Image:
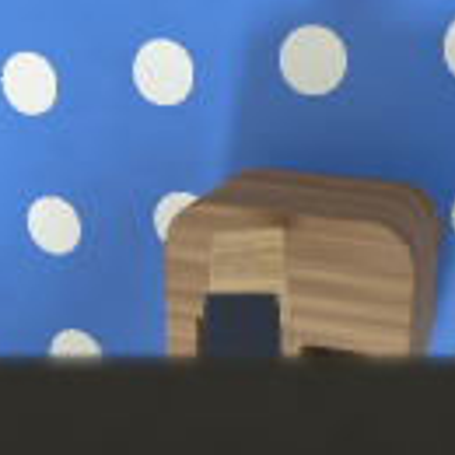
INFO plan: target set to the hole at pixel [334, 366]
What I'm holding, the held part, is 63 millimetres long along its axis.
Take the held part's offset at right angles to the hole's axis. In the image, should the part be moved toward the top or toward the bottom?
Bottom
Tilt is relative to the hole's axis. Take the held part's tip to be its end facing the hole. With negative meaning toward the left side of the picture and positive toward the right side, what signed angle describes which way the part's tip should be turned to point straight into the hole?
+19.2°
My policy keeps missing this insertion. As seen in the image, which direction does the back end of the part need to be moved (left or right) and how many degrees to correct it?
Left, 19.2 degrees
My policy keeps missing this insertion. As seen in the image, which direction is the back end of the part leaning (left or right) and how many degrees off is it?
Right, 19.2 degrees
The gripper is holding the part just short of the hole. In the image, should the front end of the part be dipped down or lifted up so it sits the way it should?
down
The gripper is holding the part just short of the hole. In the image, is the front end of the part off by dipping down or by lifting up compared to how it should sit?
up
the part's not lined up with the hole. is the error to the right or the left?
to the left
